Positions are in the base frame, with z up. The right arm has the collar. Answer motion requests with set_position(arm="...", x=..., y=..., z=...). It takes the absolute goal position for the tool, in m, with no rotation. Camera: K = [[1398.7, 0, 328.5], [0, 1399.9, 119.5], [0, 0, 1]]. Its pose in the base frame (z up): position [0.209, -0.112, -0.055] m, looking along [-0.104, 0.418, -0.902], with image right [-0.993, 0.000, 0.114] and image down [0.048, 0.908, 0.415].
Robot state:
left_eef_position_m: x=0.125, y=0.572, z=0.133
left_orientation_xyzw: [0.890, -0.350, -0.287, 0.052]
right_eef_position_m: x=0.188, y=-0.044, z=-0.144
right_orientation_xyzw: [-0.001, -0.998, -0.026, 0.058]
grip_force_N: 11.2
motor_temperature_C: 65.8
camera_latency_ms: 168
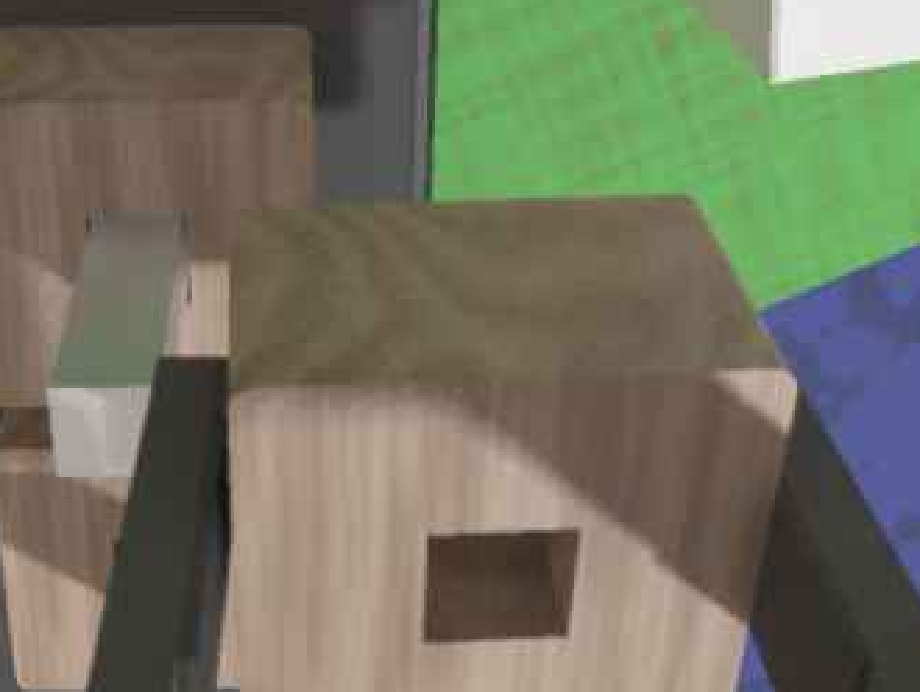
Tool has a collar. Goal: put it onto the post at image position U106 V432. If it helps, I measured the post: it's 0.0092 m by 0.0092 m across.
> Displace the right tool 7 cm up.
set_position(arm="right", x=0.188, y=-0.044, z=-0.074)
